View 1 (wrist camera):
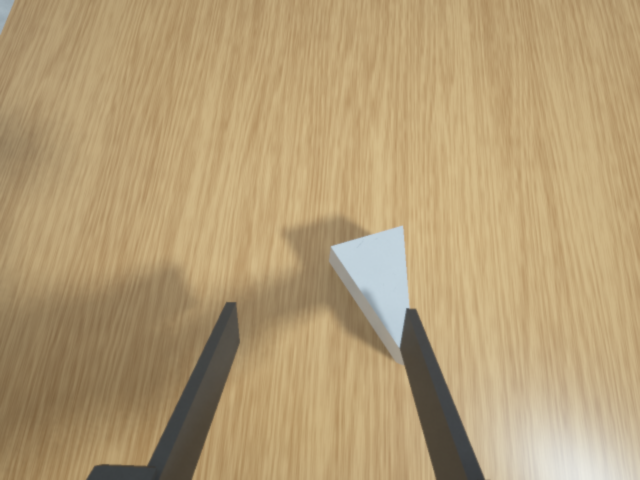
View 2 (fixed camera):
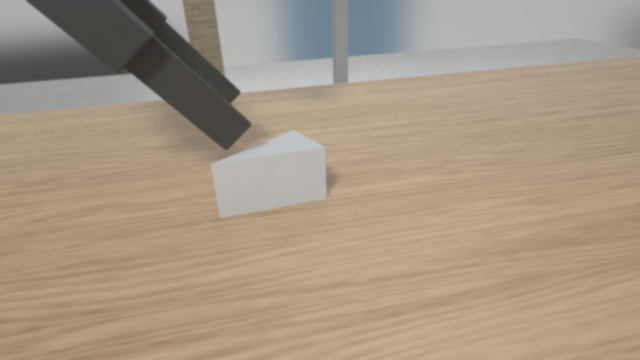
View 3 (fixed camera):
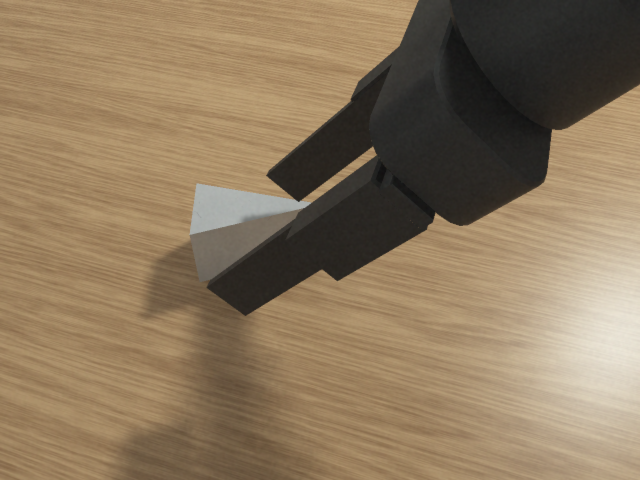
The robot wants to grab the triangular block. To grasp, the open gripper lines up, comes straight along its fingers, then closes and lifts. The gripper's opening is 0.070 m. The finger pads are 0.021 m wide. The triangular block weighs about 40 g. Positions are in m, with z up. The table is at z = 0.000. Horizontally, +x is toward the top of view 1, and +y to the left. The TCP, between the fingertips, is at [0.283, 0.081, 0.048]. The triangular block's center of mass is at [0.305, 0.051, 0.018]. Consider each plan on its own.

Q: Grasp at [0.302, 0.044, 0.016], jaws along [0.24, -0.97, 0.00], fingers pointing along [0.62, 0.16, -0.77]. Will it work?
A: Yes.

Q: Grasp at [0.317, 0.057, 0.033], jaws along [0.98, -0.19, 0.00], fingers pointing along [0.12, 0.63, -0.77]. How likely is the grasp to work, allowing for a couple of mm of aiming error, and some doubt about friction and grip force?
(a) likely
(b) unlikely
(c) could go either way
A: b

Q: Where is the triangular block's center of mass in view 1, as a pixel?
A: [375, 282]

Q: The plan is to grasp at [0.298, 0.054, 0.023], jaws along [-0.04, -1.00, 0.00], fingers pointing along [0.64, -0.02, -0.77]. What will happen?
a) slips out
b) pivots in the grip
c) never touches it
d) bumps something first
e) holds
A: e

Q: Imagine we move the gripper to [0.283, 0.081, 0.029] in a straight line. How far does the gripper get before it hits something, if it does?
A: About 0.006 m

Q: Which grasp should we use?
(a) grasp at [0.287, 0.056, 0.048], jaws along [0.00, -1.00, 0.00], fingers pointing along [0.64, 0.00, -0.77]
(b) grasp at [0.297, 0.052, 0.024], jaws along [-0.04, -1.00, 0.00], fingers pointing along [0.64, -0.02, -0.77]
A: (b)
